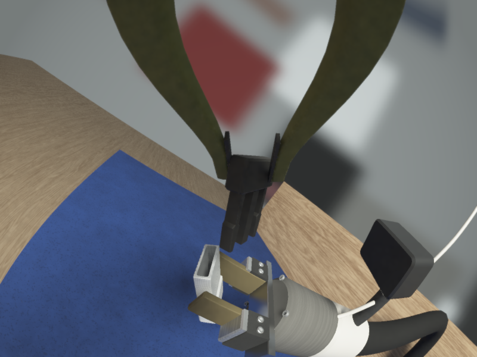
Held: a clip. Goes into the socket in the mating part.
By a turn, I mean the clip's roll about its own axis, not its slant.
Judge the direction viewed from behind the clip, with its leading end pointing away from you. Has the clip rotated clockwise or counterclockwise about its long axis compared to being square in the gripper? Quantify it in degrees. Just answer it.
Clockwise, 29 degrees
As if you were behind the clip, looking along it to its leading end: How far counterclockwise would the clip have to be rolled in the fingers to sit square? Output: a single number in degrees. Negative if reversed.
29
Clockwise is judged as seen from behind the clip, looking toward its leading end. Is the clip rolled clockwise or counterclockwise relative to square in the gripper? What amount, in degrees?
Clockwise, 29 degrees
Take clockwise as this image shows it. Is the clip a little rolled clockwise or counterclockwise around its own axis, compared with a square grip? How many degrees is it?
Clockwise, 29 degrees
